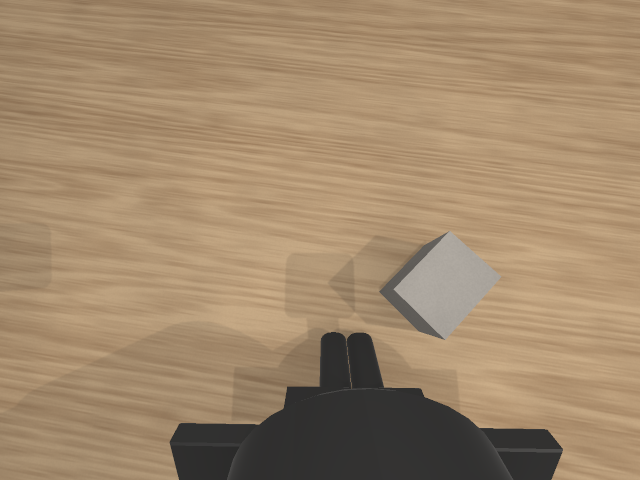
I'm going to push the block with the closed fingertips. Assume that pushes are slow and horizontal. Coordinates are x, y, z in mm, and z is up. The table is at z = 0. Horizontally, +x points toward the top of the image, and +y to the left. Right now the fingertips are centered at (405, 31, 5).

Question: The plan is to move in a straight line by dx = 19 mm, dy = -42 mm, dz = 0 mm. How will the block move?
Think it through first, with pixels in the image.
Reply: The push goes from (346, 339) to (432, 298).
In the image, it goes mostly right.
The center of mass is at (433, 285). Projected to the push's height, it's at (425, 286).
The push's line passes below the center of mass.
Pushing right, below the center of mass, turns it counterclockwise.
Answer: It slides, and turns counterclockwise by about 45° (seen from above).
